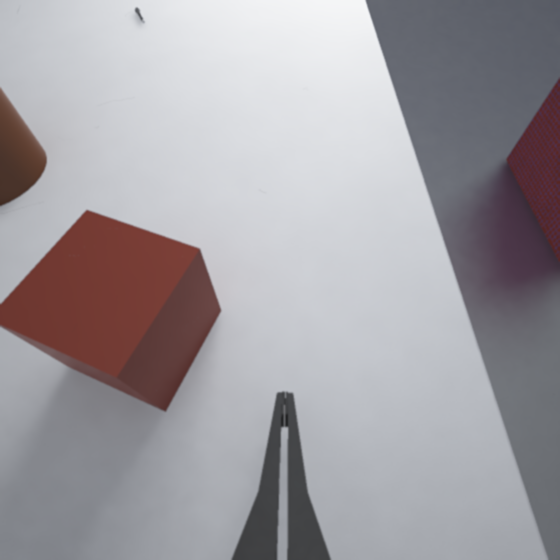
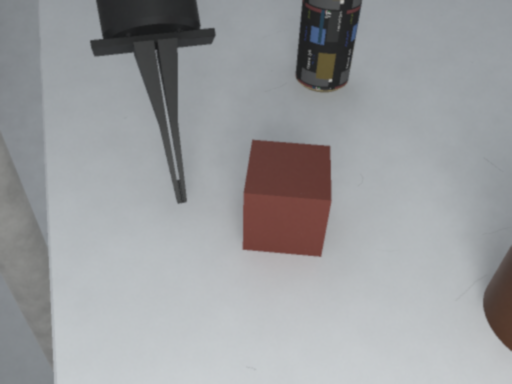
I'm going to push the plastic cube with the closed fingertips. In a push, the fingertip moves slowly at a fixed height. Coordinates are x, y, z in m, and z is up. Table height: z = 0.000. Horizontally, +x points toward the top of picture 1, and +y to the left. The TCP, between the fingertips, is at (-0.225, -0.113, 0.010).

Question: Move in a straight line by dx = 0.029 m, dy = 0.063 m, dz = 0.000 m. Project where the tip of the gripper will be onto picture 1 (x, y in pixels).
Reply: (149, 333)

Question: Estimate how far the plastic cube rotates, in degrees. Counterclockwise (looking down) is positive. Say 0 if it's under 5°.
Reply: 0

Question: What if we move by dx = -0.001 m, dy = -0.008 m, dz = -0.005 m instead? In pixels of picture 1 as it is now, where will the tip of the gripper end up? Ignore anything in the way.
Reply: (304, 403)

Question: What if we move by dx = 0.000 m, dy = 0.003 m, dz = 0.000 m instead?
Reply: (277, 397)

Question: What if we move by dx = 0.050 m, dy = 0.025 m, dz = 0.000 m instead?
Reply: (233, 293)
